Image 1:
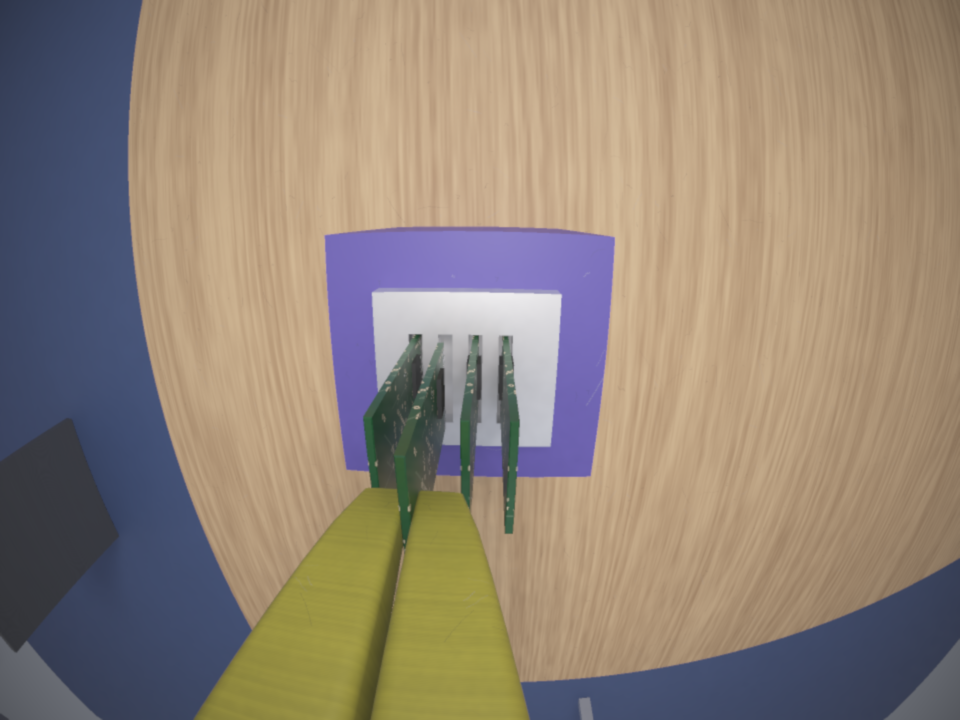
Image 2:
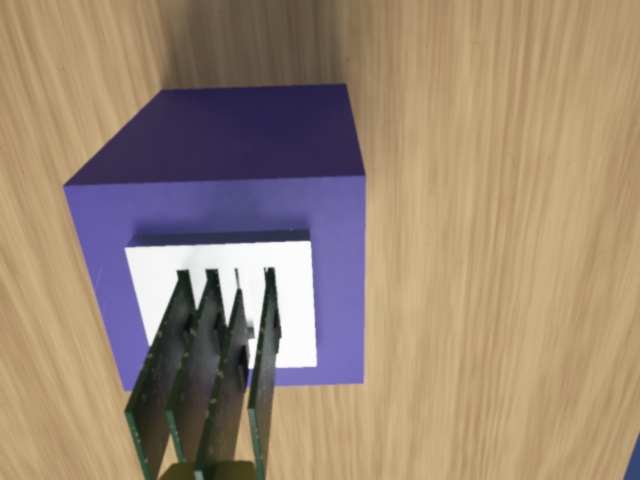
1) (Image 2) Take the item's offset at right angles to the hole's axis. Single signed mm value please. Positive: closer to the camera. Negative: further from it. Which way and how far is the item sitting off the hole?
-0.8
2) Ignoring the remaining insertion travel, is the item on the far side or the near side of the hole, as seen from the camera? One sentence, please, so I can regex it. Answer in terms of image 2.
It is on the far side.
